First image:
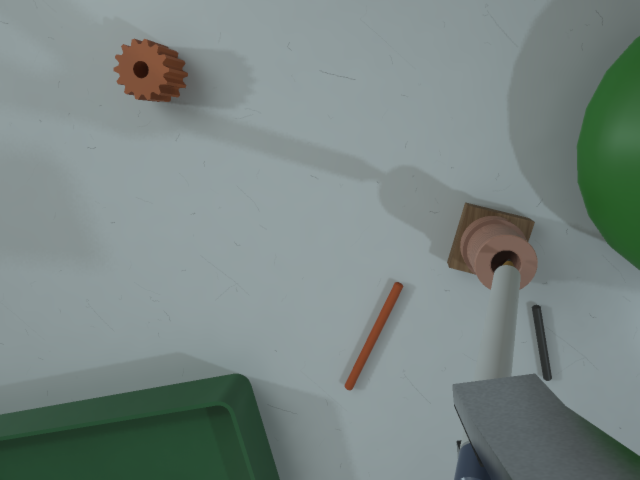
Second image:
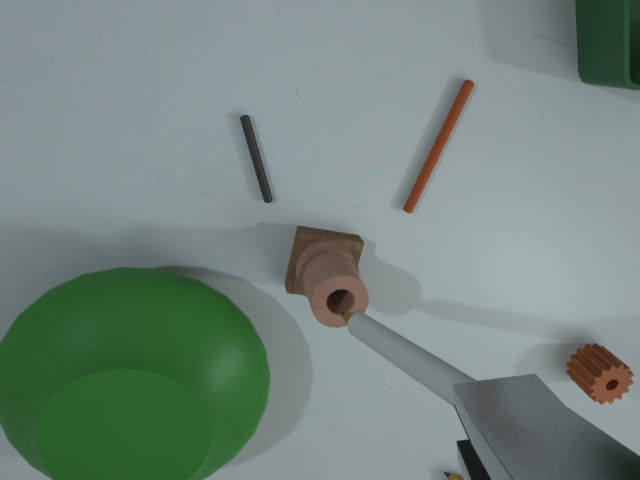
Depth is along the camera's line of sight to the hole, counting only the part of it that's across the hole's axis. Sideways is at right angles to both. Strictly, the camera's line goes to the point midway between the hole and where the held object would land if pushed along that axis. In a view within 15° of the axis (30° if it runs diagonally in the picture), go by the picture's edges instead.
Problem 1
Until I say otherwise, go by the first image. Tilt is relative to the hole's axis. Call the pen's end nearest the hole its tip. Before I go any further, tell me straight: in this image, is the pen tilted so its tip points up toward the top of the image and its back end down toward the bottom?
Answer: Yes
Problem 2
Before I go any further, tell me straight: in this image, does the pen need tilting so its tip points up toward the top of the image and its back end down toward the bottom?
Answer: No
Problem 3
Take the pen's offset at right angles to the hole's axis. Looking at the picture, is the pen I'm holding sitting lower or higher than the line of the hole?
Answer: higher
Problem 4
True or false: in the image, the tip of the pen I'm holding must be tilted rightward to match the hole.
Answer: False
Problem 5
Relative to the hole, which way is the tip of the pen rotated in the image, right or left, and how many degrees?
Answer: Right, 14 degrees
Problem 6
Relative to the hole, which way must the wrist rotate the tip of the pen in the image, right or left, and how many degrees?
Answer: Left, 14 degrees
